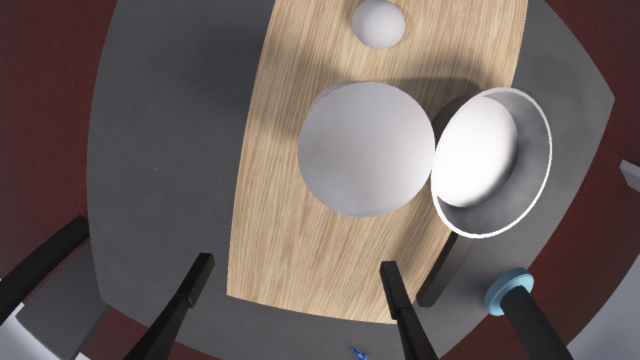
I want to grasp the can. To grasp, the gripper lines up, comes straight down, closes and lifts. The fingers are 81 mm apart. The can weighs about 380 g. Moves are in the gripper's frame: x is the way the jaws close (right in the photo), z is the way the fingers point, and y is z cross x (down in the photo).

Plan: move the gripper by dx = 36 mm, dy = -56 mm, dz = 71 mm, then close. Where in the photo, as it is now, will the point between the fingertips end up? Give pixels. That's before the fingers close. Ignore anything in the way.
[361, 123]

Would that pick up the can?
Yes.

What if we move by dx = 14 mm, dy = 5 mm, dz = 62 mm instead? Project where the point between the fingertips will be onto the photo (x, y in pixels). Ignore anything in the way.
[323, 213]

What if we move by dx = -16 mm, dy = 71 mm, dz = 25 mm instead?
[278, 316]

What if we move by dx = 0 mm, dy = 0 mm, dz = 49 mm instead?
[301, 215]

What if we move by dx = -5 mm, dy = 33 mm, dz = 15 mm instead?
[290, 290]

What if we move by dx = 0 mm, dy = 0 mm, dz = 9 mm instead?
[296, 253]

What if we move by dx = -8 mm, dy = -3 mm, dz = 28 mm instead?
[285, 229]

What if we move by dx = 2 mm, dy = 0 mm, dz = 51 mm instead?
[304, 214]
